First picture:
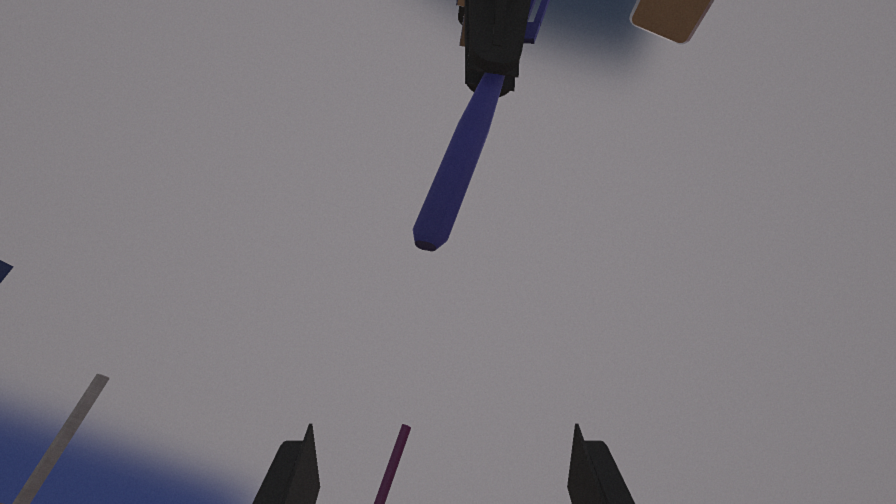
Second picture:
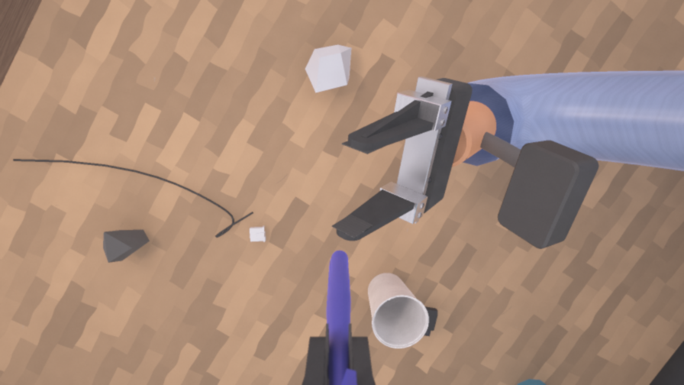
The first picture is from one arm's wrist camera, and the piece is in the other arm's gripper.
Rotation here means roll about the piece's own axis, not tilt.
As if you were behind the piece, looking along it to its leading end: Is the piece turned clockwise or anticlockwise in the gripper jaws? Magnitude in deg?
17 deg clockwise
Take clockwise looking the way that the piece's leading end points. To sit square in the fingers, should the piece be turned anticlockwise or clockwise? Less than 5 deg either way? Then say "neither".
anticlockwise
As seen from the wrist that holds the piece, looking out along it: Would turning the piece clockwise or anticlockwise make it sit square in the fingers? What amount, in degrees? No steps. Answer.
17 deg anticlockwise
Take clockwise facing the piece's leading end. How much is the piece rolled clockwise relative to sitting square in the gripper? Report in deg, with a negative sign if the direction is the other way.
-17
